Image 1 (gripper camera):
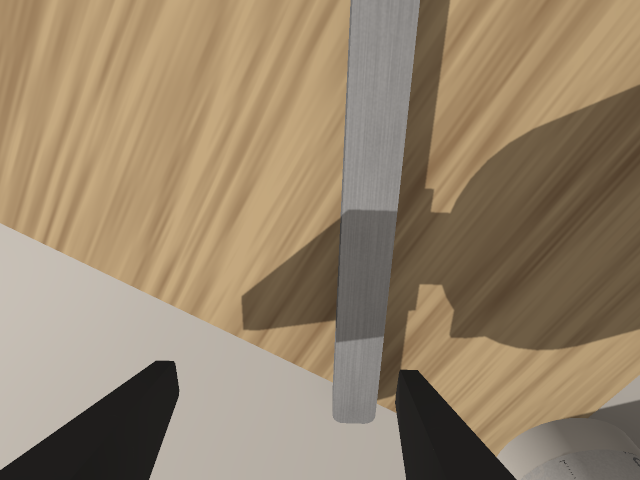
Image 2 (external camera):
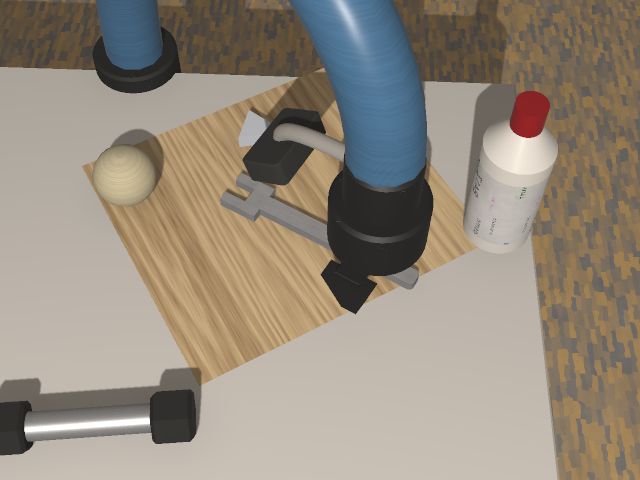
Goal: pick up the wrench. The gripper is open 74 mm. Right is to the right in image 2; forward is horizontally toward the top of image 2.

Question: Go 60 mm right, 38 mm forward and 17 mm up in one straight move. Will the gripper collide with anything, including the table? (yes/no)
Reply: yes
